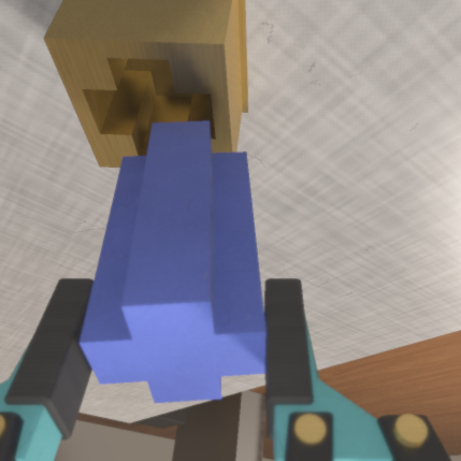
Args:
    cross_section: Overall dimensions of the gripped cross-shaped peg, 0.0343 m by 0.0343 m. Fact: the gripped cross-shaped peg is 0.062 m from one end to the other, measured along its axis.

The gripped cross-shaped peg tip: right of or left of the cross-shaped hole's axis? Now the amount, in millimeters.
right, 14 mm
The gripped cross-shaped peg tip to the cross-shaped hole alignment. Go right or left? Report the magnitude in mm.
left, 14 mm
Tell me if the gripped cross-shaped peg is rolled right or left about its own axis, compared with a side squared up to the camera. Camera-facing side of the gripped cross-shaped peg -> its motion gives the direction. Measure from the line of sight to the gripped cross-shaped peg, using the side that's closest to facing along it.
left
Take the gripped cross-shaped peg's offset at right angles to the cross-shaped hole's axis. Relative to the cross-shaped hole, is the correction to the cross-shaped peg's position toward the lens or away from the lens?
Toward the lens
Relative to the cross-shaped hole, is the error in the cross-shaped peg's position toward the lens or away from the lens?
Away from the lens
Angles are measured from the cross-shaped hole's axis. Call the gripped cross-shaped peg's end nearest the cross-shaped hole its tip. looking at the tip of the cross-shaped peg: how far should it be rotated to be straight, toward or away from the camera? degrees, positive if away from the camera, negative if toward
-15°
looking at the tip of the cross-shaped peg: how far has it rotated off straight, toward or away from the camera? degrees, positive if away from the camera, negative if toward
+15°
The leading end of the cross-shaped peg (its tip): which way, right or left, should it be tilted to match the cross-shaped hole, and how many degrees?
Right, 4°
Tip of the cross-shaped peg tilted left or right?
Left
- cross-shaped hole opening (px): (152, 115)
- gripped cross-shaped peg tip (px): (188, 176)
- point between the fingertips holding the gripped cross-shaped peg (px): (183, 300)
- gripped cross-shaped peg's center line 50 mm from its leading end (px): (181, 312)
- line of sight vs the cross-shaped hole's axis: 43°
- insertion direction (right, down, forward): [0.07, -0.86, 0.51]
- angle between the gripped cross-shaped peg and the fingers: 6°
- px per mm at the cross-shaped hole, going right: 3.7
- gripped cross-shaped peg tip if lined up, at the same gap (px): (143, 146)
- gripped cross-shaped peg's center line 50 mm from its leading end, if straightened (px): (156, 337)
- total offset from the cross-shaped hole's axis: 15 mm
